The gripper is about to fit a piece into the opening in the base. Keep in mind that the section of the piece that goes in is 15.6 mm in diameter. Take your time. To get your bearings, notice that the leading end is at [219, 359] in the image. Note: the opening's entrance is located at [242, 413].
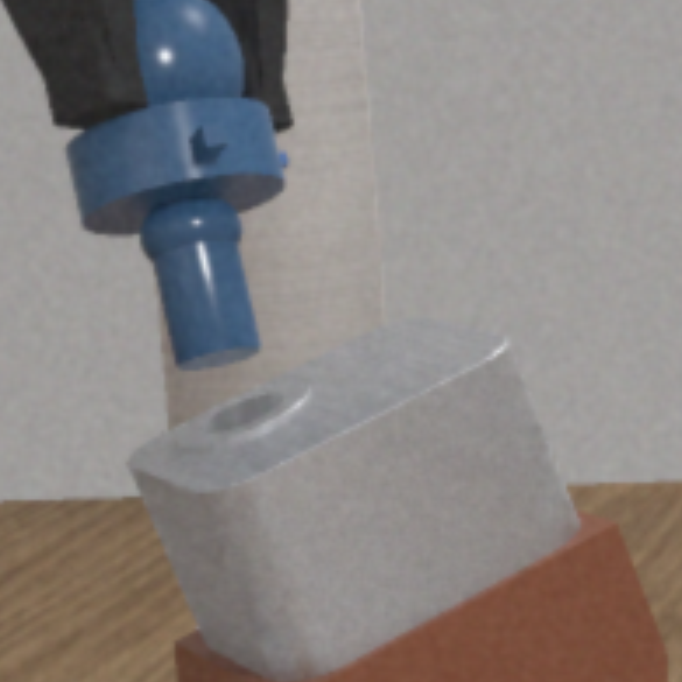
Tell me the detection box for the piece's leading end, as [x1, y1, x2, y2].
[178, 347, 259, 370]
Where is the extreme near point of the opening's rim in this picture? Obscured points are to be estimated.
[246, 423]
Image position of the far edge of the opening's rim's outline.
[237, 402]
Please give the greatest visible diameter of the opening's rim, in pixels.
90
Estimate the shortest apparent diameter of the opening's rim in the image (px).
23
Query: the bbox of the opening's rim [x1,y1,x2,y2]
[200, 393, 284, 433]
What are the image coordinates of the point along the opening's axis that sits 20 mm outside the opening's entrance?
[199, 312]
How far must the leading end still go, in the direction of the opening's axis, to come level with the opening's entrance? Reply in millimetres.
9.3 mm
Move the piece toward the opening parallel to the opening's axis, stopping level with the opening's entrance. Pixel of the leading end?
[238, 405]
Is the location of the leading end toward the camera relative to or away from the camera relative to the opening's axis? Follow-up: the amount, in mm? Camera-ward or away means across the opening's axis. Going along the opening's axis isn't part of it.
Unclear from this view: somewhere between 2.0 mm toward and 9.0 mm away. A closer look or another angle would help.
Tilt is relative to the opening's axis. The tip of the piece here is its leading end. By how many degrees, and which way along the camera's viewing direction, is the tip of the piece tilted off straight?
24.3° toward the camera
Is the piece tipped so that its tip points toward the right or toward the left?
Its tip points toward the left.
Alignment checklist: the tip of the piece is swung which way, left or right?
left
